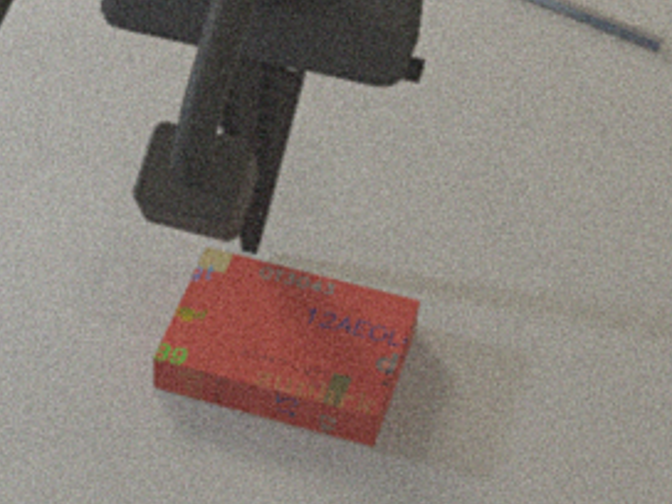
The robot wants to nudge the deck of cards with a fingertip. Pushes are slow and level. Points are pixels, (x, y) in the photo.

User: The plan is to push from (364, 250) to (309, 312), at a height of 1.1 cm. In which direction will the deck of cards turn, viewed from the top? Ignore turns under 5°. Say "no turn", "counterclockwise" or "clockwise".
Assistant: no turn
